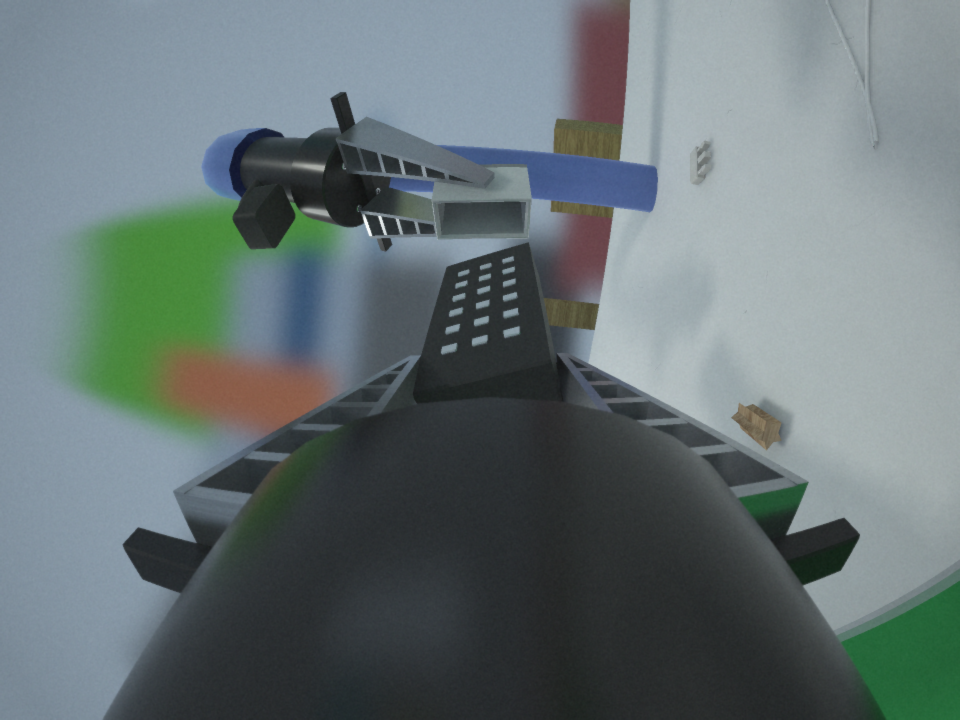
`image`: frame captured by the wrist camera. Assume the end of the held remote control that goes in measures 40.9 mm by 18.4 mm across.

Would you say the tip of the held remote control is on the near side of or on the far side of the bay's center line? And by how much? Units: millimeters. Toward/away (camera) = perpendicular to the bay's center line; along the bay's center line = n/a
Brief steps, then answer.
Tip at [493, 270], bay at [482, 219]
Gap along the axis ≈ 30.6 mm
Pushed straight in, it lands at [492, 229]
Its miss has a component of 9.1 px to the far side
Scale that way ≈ 1.42 px/mm
Offset = 9.1 / 1.42 = 6.4 mm
=> far side, 6.4 mm
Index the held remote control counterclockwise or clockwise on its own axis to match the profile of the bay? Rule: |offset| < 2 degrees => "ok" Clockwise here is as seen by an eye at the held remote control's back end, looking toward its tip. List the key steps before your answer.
Across its tip, its midline runs from [454, 281] to [532, 259]
Matched to the bay, that would run from [452, 270] to [533, 271]
So it's rolled about 18° counterclockwise
=> clockwise
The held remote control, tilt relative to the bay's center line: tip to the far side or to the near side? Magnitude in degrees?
far side, 24 degrees
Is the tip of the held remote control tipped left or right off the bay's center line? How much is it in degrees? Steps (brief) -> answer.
Tip at [493, 270]
50 mm back along its center line: [491, 322]
If it were straight, that would be at [494, 360]
The difference has a component of 3.6 px left
At about 2.54 px/mm, that's 3.6 / 2.54 = 1.4 mm
Its back end leans asin(1.4 / 50) = 2° that way, so its tip points right
=> right, 2 degrees
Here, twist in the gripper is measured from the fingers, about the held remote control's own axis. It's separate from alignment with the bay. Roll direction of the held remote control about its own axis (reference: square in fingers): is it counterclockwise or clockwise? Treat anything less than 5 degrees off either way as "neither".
counterclockwise
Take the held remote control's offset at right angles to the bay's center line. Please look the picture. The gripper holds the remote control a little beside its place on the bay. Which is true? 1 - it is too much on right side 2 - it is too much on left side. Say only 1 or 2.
1
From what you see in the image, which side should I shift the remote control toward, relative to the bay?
The left
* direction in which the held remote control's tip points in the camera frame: [0.04, -0.58, 0.81]
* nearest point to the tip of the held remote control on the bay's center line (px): [482, 261]
